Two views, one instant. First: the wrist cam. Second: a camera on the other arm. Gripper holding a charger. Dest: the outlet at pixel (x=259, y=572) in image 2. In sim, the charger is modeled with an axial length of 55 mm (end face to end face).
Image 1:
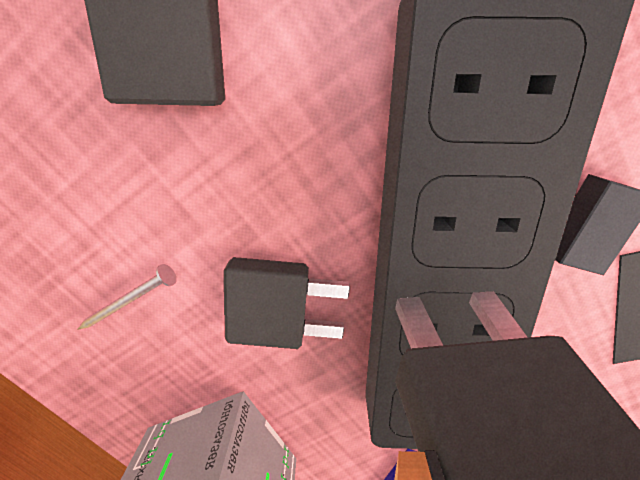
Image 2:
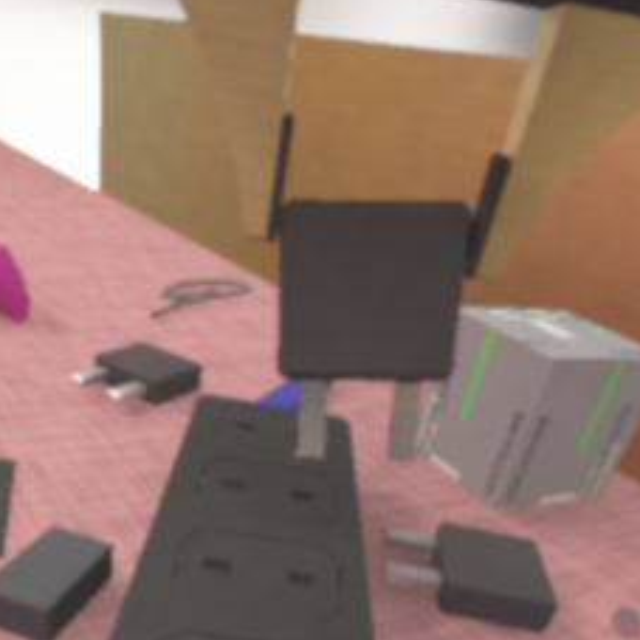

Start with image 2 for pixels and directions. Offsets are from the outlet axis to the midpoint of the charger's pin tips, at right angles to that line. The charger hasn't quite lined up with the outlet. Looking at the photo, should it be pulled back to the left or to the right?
It should be pulled back to the left.
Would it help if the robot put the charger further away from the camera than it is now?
No
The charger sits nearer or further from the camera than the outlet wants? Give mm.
Further, 13.2 mm.
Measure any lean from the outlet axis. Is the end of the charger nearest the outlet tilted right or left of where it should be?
right
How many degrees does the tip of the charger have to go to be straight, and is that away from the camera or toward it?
12°, away from the camera
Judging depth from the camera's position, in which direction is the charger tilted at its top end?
Away from the camera's position
